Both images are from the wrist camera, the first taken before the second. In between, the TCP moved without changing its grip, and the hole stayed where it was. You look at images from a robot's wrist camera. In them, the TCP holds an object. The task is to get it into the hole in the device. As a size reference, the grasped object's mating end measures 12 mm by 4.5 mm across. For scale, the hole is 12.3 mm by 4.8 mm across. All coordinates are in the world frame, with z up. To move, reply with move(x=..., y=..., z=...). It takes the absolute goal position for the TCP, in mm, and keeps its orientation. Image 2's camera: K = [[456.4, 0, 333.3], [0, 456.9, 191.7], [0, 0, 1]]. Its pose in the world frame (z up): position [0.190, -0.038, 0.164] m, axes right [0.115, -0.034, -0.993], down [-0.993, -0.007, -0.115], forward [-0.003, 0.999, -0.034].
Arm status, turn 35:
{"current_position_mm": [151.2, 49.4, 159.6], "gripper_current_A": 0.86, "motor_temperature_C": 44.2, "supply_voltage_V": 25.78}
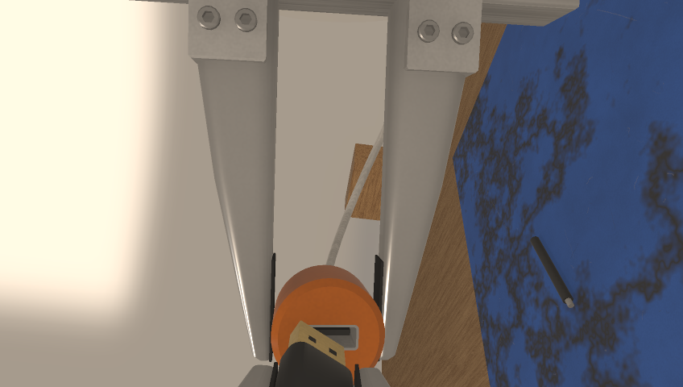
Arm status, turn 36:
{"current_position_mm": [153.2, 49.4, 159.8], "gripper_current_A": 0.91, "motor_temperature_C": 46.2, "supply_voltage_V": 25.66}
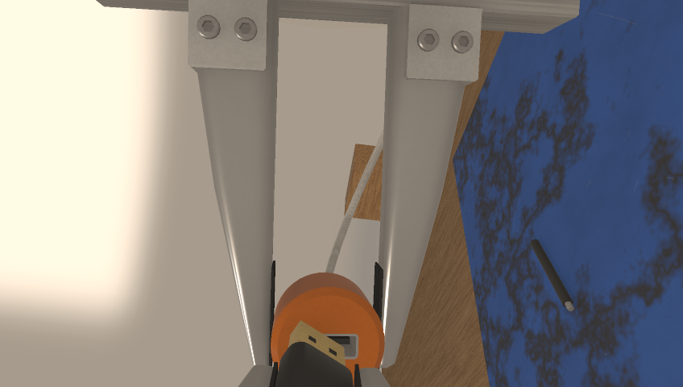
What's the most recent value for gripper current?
0.91 A
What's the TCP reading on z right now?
159.8 mm
